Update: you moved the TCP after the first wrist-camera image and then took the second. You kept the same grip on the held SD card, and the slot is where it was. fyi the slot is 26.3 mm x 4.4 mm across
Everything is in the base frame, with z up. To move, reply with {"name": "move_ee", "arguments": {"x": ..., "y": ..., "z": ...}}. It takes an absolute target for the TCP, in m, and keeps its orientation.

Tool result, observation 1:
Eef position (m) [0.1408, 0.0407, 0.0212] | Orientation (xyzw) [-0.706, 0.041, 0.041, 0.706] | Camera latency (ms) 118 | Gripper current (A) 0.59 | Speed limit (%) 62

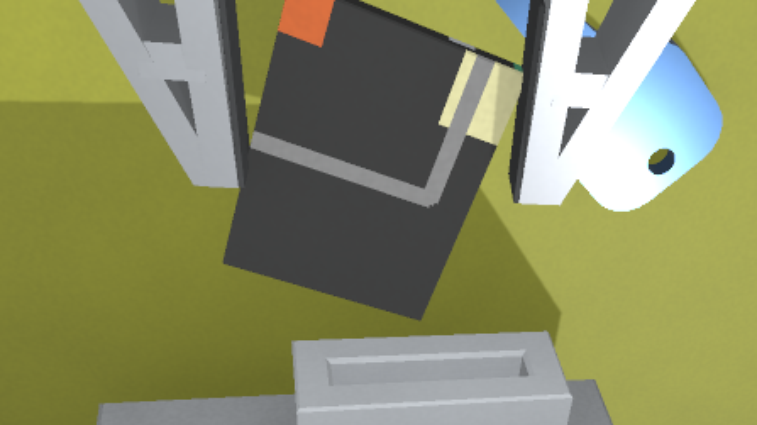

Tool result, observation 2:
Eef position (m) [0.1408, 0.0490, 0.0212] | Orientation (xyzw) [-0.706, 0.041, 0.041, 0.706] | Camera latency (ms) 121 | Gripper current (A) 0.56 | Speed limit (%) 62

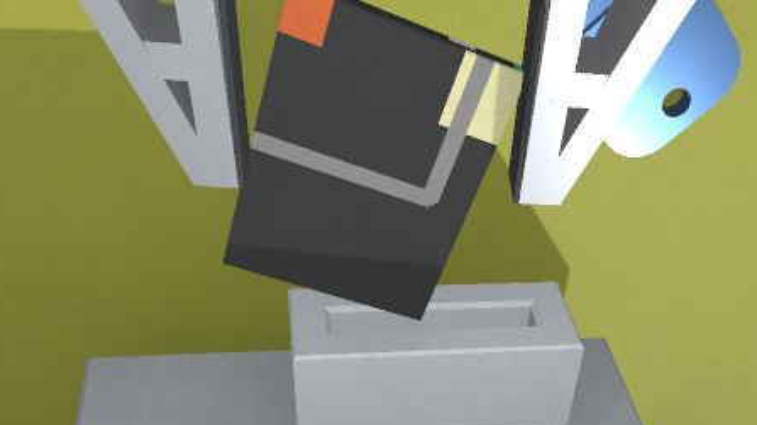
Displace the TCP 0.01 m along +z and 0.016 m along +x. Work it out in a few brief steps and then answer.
Now at [0.1408, 0.0490, 0.0212]
Move by [0.0160, 0.0000, 0.0100]
x: 0.1408 + 0.0160 = 0.1568
y: 0.0490 + 0.0000 = 0.0490
z: 0.0212 + 0.0100 = 0.0312
Final answer: {"name": "move_ee", "arguments": {"x": 0.1568, "y": 0.0490, "z": 0.0312}}

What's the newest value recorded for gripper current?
0.56 A

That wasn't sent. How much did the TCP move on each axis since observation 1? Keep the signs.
[0.0000, 0.0083, 0.0000]

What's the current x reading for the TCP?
0.1408
